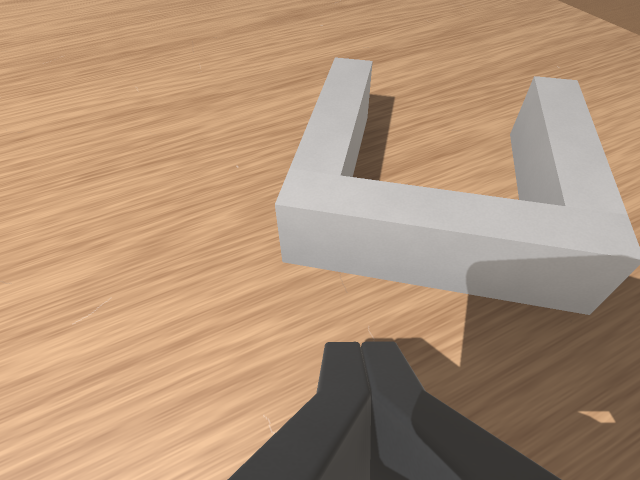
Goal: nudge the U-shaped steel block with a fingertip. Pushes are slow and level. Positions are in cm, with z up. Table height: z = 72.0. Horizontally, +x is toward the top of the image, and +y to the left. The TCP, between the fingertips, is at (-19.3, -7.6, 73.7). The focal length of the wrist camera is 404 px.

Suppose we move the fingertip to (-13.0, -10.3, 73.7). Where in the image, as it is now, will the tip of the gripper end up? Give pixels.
(424, 213)

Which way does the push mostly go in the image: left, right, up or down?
up

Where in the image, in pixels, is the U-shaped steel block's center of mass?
(440, 182)

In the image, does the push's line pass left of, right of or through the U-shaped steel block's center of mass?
Through it

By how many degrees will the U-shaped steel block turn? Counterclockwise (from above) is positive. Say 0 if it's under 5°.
0

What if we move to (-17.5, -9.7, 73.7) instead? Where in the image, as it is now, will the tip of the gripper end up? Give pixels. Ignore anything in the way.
(426, 322)

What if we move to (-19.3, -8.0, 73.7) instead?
(377, 382)
